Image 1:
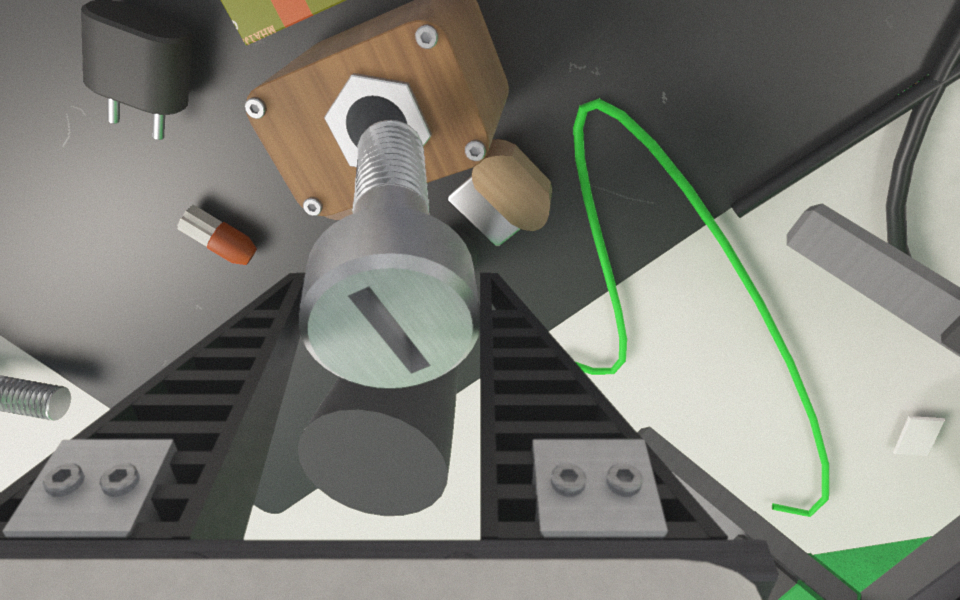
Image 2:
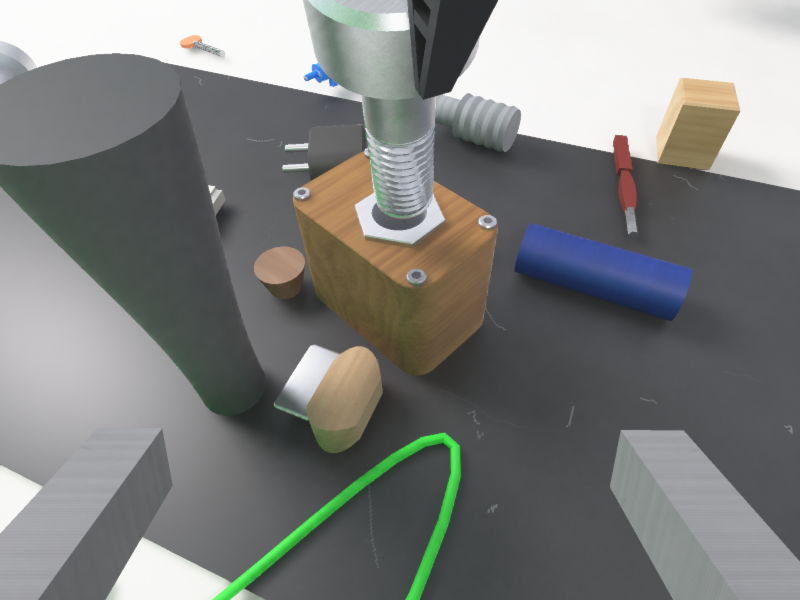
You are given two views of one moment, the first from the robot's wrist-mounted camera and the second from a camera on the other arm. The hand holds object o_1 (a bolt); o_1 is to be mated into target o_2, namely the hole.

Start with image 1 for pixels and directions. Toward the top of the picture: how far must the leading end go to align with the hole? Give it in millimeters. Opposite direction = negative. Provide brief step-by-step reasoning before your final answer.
Leading end at (391, 149), hole at (376, 127)
Gap along the axis ≈ 13.9 mm
Pushed straight in, it lands at (402, 132)
Its miss has a component of 3.9 px toward the bottom of the picture
Scale that way ≈ 3.07 px/mm
Offset = 3.9 / 3.07 = 1.3 mm
Final answer: +1.3
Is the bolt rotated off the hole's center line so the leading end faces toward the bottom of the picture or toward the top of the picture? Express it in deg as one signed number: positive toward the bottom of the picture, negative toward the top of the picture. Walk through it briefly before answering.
Leading end at (391, 149)
50 mm back along its center line: (391, 247)
If it were straight, that would be at (338, 229)
The difference has a component of 19.0 px toward the bottom of the picture
At about 3.67 px/mm, that's 19.0 / 3.67 = 5.2 mm
Its back end leans asin(5.2 / 50) = 6° that way, so its leading end points toward the top of the picture
Final answer: -6
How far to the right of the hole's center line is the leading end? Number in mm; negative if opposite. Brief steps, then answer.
Leading end at (391, 149), hole at (376, 127)
Gap along the axis ≈ 13.9 mm
Pushed straight in, it lands at (402, 132)
Its miss has a component of 25.1 px to the right
Scale that way ≈ 3.09 px/mm
Offset = 25.1 / 3.09 = 8.1 mm
Final answer: +8.1
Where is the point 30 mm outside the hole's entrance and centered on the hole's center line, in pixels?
(348, 165)
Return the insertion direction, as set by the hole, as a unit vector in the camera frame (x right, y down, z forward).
[0.15, -0.56, 0.82]
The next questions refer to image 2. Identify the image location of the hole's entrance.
(399, 211)
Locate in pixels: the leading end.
(403, 195)
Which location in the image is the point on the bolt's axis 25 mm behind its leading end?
(401, 145)
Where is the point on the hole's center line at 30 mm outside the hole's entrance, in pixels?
(396, 140)
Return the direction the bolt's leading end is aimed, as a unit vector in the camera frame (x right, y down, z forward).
[0.03, 0.40, 0.92]
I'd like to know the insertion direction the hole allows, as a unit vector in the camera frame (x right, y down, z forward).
[0.03, 0.63, 0.78]
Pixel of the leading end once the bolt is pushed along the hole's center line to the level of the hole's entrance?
(404, 226)
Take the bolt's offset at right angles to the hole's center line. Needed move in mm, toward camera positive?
-8.0 mm
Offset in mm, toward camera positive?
8.0 mm
